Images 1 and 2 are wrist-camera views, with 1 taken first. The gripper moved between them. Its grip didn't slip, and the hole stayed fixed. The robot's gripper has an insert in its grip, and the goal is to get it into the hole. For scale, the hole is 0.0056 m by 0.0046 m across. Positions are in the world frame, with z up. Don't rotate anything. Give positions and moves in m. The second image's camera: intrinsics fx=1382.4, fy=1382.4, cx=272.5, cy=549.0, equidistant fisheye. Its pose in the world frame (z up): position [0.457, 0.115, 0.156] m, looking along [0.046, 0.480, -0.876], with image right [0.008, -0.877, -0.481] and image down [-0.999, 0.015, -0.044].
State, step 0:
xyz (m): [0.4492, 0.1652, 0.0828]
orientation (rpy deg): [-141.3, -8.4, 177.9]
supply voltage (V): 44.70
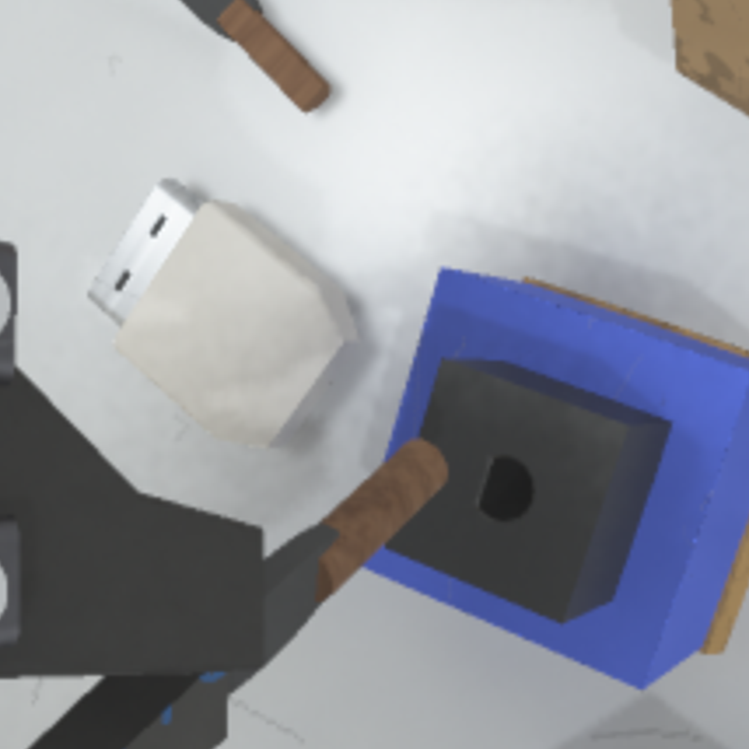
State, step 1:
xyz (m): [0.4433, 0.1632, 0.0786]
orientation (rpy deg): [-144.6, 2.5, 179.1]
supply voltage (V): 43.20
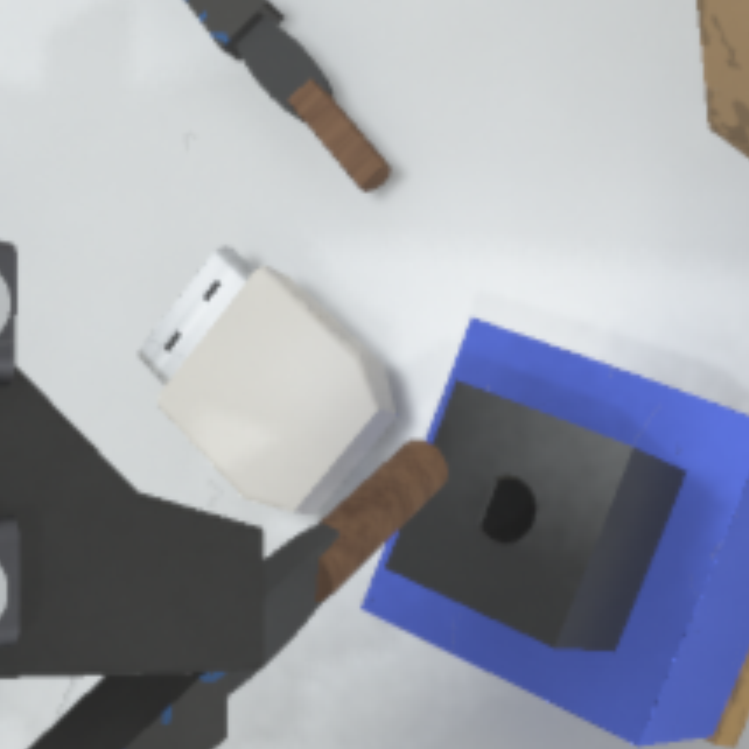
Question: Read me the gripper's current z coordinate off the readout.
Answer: 0.0786 m

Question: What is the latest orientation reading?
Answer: [-144.6, 2.5, 179.1]

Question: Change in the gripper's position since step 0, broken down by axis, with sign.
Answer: [-0.0059, -0.0020, -0.0042]
